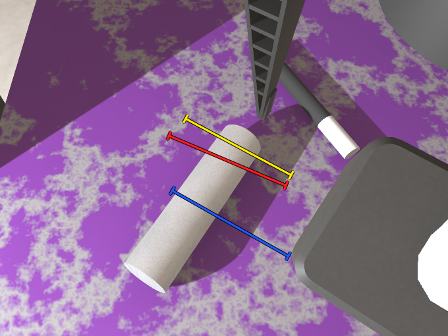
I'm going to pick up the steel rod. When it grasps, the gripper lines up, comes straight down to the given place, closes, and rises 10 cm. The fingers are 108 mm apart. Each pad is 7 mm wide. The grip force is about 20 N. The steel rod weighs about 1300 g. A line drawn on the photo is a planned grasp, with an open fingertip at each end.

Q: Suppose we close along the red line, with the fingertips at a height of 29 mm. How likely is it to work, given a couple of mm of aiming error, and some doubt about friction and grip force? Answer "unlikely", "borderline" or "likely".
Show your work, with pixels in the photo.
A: Open fingertips: [169, 135] and [285, 185]
Way in: clear.
The fingers overlap it by 9 mm from their tips.
They meet a corner or a slope.
That's too steep for friction to hold.
Answer: unlikely
